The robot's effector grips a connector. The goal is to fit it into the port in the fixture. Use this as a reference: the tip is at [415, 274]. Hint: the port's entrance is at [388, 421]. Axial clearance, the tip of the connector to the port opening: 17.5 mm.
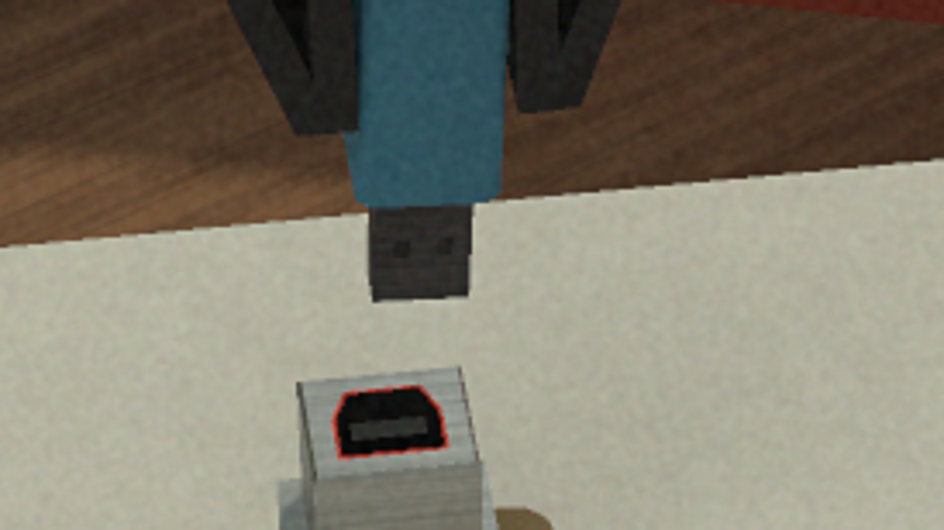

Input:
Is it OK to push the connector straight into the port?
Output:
No. Tilt the connector's upper end 3° left, pivoting on its tip. Shift the connector 2.7 mm left and 1.8 mm away from the camera. Then guide it straight in.
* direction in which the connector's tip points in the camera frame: [-0.10, 0.78, 0.62]
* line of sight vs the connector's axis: 51°
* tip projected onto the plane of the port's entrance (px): [420, 434]
